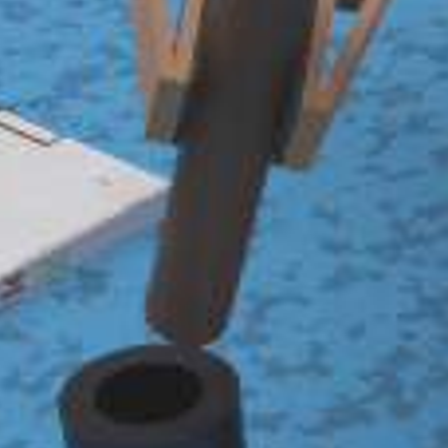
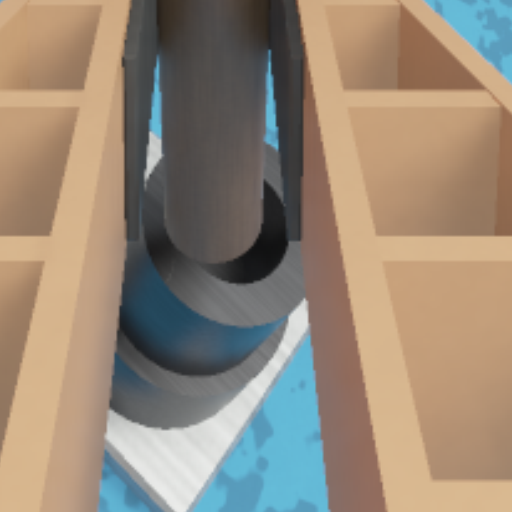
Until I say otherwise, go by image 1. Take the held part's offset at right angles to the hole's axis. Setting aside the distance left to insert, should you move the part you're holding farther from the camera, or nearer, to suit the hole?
Nearer
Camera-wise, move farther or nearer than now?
Nearer
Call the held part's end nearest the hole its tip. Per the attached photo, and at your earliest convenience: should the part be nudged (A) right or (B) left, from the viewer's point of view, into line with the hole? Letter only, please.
B
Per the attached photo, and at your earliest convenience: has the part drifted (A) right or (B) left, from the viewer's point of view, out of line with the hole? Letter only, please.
A
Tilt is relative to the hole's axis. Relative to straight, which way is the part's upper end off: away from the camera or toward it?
Its upper end is off toward the camera.
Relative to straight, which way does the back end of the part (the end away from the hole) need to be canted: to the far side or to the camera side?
Far side
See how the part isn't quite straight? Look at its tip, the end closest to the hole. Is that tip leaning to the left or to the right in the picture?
Left
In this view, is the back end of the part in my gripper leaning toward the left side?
No
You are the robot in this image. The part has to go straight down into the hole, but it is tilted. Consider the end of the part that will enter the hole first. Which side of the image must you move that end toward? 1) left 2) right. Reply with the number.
2
